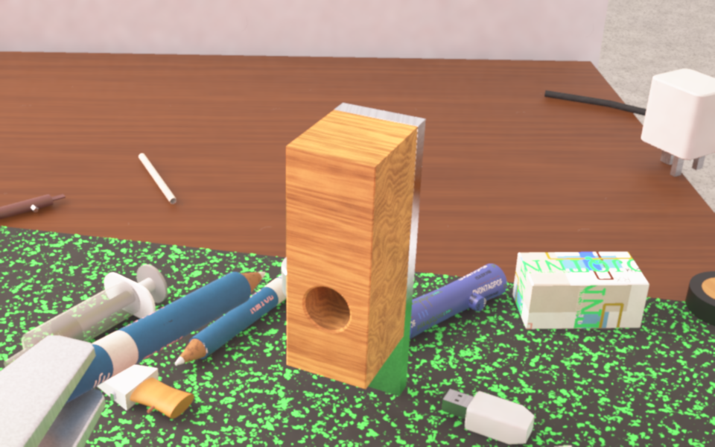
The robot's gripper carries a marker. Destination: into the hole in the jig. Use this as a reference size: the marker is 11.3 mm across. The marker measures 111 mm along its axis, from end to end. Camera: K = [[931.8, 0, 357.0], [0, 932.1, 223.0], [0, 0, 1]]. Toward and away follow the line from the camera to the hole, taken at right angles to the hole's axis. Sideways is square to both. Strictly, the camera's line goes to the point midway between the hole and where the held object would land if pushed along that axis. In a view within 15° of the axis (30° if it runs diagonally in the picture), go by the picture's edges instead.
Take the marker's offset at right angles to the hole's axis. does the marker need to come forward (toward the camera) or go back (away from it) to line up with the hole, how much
back, 13 mm
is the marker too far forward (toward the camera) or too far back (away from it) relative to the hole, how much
too far forward, 13 mm
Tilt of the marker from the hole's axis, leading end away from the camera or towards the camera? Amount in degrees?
away, 1°
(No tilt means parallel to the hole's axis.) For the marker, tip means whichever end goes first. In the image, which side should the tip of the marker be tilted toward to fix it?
Left
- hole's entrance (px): (326, 309)
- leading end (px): (264, 273)
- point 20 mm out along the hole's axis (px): (302, 337)
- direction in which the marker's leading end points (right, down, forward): [0.52, -0.28, 0.81]
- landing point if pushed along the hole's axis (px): (295, 243)
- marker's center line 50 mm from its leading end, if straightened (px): (185, 348)
